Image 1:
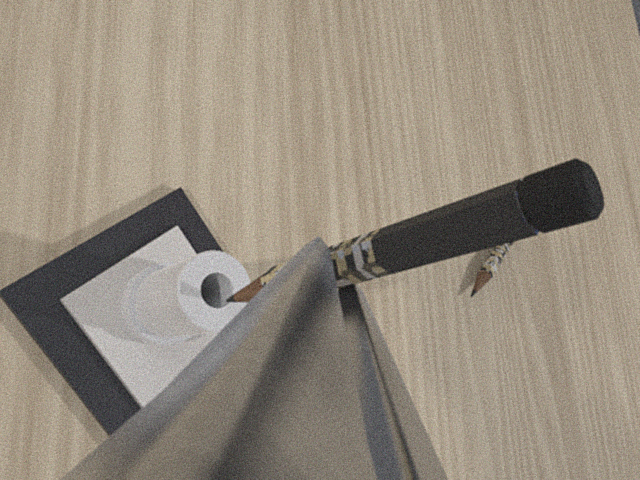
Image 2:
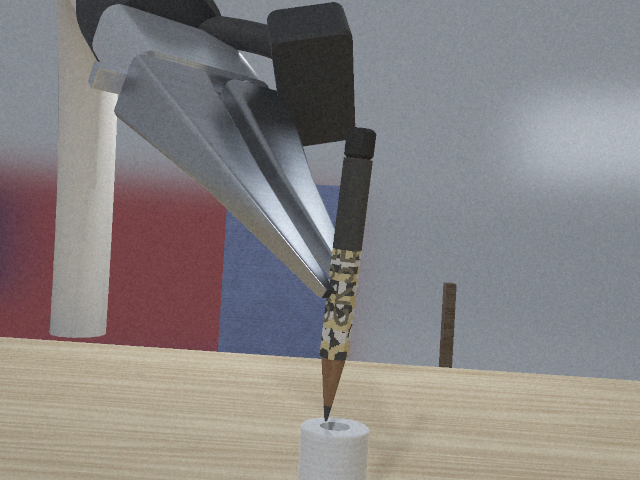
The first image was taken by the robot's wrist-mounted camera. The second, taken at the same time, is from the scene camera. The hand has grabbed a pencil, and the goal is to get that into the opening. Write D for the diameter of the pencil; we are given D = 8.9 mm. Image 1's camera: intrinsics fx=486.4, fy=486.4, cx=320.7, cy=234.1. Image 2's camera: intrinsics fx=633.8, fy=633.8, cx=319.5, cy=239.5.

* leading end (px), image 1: (227, 300)
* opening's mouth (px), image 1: (217, 290)
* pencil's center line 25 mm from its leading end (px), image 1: (288, 281)
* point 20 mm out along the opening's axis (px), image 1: (257, 279)
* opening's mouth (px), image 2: (335, 426)
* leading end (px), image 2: (325, 420)
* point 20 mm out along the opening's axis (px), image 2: (338, 361)
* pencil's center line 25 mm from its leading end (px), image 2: (335, 341)
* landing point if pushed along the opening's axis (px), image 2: (325, 427)
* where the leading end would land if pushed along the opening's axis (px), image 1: (223, 301)

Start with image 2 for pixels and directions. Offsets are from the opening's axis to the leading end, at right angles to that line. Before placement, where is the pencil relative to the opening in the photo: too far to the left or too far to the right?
It's too far to the left.

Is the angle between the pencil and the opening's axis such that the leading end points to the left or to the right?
left

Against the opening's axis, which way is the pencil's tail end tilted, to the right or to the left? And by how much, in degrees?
4 degrees right

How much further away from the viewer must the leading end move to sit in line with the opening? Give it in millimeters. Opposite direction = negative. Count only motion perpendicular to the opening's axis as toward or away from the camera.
1.8

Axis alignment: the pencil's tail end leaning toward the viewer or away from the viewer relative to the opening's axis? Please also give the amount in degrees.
5 degrees toward
